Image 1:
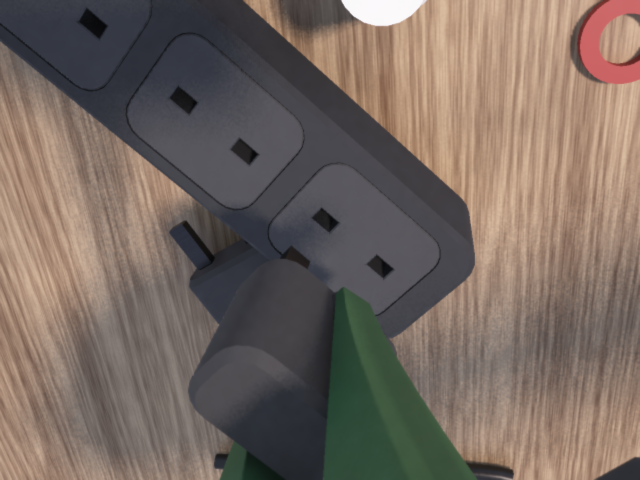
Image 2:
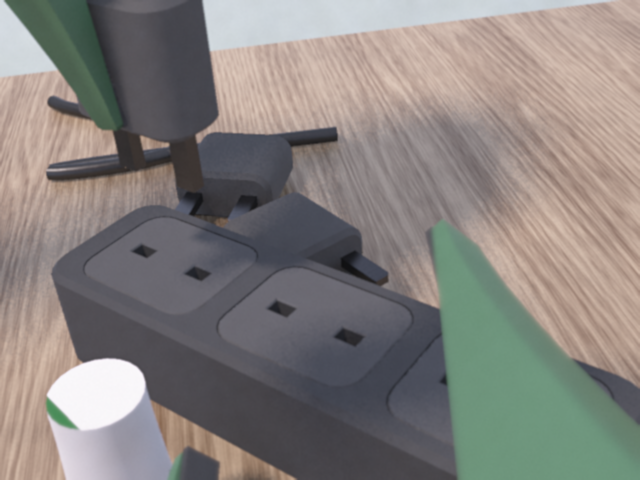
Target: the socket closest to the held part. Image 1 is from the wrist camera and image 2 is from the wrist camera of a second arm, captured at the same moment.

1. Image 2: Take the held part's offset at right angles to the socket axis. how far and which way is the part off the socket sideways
2.2 mm right

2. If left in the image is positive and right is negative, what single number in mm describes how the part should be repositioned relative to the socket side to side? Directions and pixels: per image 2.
+2.2 mm

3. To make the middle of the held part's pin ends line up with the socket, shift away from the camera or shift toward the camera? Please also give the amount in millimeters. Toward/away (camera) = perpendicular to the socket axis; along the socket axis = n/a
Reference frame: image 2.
away, 4.3 mm

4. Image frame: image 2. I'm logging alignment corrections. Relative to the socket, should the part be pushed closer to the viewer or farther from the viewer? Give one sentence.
It should be pushed farther from the viewer.

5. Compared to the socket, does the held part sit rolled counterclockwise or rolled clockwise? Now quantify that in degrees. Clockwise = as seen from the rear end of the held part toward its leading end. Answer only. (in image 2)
clockwise, 1°

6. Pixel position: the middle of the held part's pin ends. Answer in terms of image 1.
(328, 285)

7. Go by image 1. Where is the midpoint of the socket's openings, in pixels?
(352, 244)

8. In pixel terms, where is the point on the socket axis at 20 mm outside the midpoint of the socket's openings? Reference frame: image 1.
(344, 277)

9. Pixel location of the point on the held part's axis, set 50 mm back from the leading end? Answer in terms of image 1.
(290, 423)

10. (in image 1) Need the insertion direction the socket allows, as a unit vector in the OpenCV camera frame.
[0.15, -0.45, 0.88]

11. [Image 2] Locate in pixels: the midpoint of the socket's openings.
(170, 261)

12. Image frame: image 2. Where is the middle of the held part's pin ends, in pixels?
(161, 177)

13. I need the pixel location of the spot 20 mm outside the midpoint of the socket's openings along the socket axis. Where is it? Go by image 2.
(158, 204)

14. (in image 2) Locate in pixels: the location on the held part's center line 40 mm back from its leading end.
(133, 36)

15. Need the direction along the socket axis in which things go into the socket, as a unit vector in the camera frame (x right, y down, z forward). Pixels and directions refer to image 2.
[0.06, 0.82, 0.57]

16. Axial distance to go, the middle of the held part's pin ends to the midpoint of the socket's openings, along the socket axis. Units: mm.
30.7 mm

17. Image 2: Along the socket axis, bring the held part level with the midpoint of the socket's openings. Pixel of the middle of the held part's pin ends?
(179, 267)

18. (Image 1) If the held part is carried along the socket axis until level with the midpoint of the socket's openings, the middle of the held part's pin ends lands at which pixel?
(343, 232)

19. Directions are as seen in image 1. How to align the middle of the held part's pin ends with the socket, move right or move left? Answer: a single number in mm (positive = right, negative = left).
3.6
